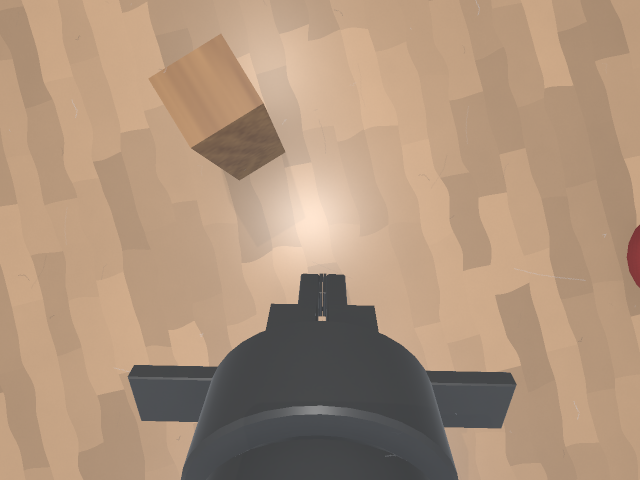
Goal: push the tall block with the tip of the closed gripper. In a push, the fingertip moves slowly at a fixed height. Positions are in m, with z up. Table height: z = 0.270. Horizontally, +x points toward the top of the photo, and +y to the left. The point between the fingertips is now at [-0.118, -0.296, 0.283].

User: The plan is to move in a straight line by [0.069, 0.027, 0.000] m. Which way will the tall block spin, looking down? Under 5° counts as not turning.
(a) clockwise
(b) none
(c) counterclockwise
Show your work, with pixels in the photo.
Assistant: The push goes from [322, 284] to [267, 144].
In the photo, it goes mostly up.
The center of mass is at [232, 123]. Projected to the push's height, it's at [243, 138].
The push's line passes right of the center of mass.
Pushing up, right of the center of mass, turns it counterclockwise.
Answer: c

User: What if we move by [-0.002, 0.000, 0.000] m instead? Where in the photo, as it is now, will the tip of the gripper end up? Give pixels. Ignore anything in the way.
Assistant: [322, 289]
